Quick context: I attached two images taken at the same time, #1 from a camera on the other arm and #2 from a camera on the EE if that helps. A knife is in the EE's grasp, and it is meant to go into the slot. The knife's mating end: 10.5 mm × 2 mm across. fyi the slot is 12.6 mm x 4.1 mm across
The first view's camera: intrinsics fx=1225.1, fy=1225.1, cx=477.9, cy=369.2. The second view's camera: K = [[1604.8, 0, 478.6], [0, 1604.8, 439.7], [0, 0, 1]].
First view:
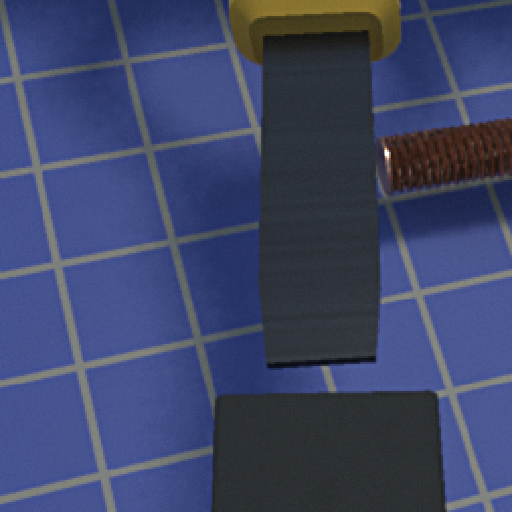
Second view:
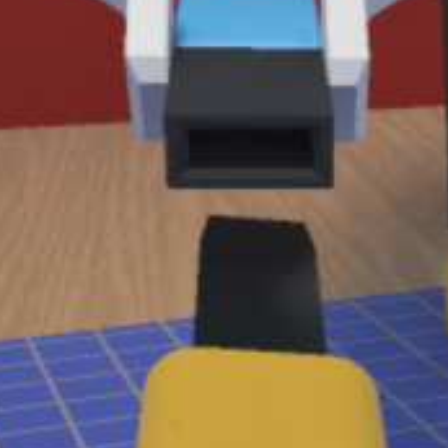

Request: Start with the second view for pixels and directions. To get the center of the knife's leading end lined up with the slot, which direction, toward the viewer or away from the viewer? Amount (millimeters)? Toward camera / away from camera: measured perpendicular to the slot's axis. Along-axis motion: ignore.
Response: 4.5 mm toward
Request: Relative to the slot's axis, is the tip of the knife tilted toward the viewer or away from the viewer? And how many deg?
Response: 0°
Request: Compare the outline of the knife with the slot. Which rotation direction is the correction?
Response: Counterclockwise
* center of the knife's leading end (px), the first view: (321, 362)
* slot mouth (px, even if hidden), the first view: (328, 416)
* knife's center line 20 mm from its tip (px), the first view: (318, 180)
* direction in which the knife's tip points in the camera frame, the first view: [0.08, 0.85, -0.53]
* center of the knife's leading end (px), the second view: (256, 223)
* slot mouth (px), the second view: (250, 151)
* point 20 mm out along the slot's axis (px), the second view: (251, 223)
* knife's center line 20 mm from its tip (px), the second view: (258, 306)
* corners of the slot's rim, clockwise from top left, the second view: (184, 131), (314, 132), (314, 171), (186, 171)
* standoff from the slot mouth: 7.9 mm
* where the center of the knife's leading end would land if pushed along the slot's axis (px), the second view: (256, 194)
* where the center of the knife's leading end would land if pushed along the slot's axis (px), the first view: (322, 444)
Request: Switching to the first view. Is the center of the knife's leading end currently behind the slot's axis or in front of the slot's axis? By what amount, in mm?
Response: 4.5 mm behind
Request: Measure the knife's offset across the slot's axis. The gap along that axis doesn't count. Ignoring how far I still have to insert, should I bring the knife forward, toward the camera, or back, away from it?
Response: I should bring it forward.
